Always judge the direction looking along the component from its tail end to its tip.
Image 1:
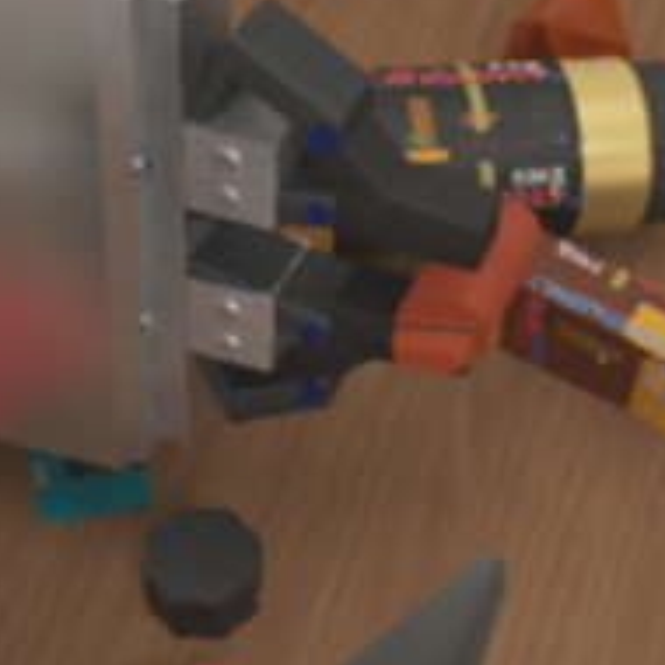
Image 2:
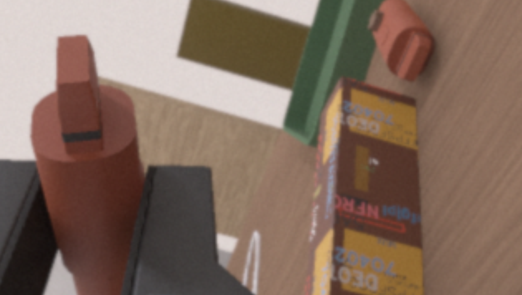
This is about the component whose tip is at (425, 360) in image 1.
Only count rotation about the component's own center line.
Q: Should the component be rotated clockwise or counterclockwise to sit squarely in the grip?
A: counterclockwise
